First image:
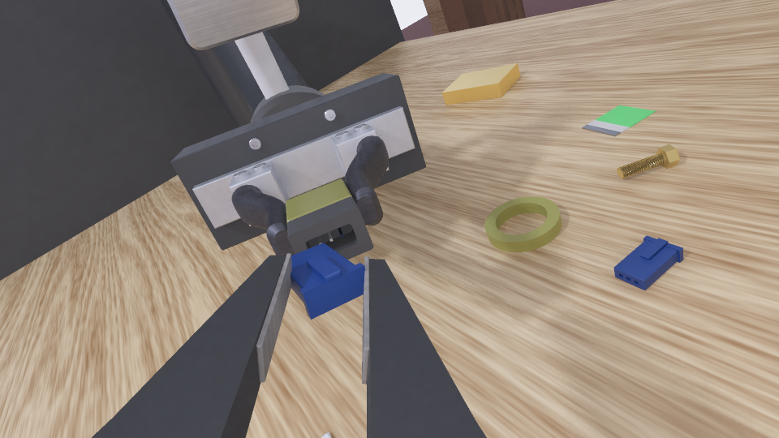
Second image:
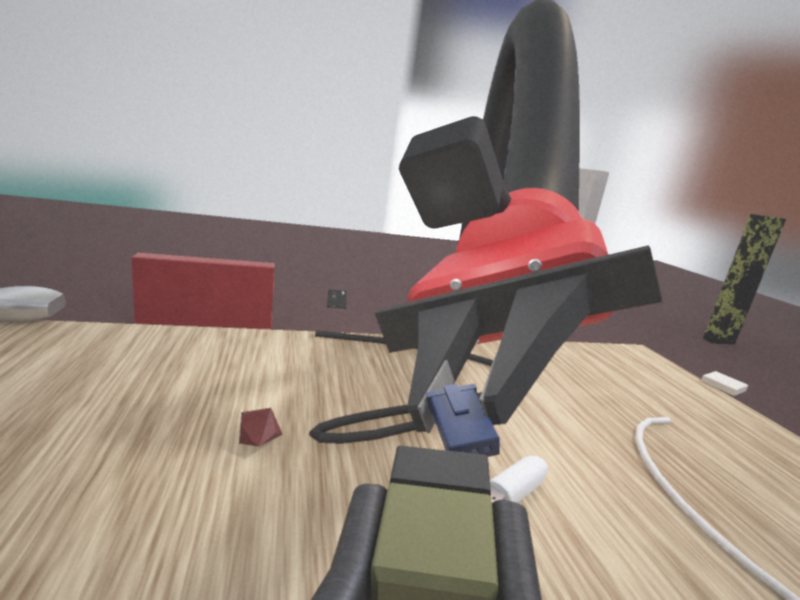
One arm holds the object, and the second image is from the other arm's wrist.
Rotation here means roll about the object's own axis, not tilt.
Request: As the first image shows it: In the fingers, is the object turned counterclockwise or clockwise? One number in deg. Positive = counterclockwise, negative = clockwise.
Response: 17.7
